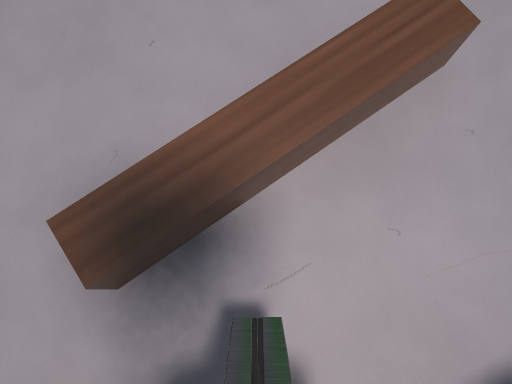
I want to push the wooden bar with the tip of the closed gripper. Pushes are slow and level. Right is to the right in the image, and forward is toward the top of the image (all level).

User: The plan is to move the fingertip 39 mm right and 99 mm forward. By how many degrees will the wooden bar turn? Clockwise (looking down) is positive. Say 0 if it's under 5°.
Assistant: -13
